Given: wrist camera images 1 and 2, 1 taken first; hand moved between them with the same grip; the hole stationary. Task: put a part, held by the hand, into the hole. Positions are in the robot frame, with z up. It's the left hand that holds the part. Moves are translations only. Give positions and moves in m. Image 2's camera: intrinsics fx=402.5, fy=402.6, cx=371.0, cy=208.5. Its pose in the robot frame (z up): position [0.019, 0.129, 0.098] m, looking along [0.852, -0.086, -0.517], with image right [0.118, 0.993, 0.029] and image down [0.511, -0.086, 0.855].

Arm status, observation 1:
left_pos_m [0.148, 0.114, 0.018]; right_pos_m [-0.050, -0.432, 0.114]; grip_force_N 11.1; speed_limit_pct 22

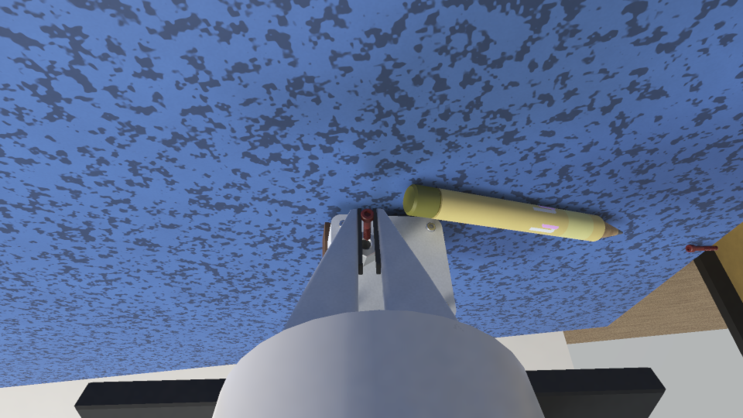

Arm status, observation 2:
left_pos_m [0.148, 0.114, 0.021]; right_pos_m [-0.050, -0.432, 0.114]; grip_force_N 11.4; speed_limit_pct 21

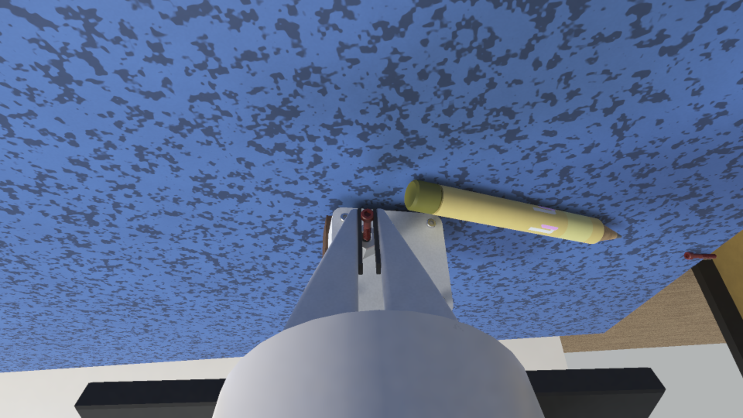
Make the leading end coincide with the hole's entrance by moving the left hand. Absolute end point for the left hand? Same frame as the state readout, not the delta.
[0.150, 0.113, 0.020]
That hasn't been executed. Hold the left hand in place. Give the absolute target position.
[0.148, 0.114, 0.021]
